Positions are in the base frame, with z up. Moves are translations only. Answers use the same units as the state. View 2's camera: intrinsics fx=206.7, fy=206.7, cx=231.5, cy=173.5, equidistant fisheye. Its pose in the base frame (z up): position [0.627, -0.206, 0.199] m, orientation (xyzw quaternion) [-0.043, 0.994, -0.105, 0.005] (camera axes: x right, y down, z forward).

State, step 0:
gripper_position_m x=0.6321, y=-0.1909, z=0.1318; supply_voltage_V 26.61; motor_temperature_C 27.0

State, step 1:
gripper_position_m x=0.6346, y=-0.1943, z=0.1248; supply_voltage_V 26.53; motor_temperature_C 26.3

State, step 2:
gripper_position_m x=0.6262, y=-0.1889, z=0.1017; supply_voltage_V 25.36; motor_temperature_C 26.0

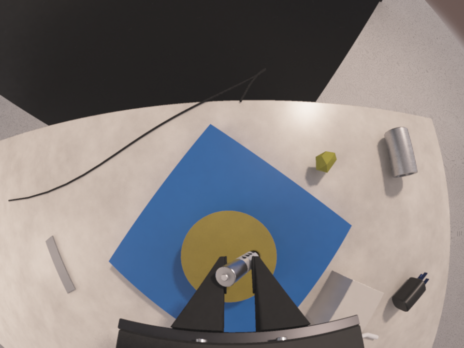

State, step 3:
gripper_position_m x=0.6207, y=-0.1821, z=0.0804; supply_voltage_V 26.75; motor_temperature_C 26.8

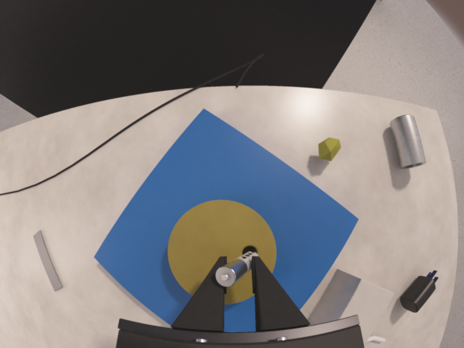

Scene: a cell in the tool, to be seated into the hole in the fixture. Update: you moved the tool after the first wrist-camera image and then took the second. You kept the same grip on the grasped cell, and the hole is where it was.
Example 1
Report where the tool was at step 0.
x=0.6321, y=-0.1909, z=0.1318

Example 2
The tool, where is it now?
x=0.6207, y=-0.1821, z=0.0804

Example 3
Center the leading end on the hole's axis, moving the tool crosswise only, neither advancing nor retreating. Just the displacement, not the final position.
x=0.0001, y=-0.0011, z=0.0000
